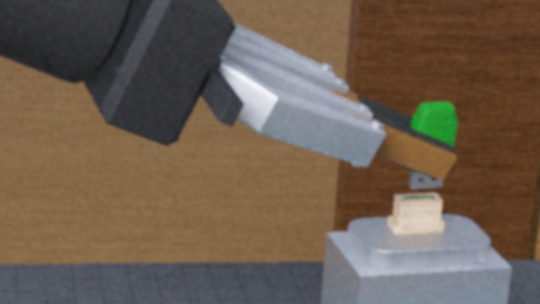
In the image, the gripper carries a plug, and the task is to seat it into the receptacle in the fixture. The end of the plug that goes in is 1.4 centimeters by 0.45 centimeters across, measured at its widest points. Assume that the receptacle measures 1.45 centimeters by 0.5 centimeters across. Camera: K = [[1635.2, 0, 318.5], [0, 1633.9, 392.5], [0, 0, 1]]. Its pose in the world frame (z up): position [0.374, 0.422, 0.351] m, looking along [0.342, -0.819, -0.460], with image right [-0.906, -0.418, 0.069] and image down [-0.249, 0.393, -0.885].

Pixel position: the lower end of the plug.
(424, 185)
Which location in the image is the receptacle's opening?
(418, 197)
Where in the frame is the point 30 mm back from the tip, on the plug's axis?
(435, 120)
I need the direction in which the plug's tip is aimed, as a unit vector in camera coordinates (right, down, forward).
[-0.11, 0.80, 0.60]
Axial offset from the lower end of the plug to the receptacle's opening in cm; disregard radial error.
0.40 cm
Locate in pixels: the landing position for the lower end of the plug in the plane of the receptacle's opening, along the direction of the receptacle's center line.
(423, 195)
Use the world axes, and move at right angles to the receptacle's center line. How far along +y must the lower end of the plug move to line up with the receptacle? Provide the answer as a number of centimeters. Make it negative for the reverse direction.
0.37
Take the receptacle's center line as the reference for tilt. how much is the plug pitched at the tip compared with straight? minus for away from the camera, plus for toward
-9°
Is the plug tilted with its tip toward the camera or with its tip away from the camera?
It's tilted 9° with its tip away from the camera.
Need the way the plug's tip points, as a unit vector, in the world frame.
[0.11, -0.13, -0.99]
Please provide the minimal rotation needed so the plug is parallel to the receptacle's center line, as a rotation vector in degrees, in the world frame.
[7, 6, 0]
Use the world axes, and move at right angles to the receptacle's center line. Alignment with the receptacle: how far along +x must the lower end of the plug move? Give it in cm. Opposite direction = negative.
0.04
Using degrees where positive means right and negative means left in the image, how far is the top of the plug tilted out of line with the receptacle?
3°
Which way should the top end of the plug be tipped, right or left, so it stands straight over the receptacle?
It should be tipped left.
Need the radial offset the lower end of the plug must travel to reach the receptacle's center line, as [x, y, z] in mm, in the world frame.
[0.4, 3.7, 0.0]
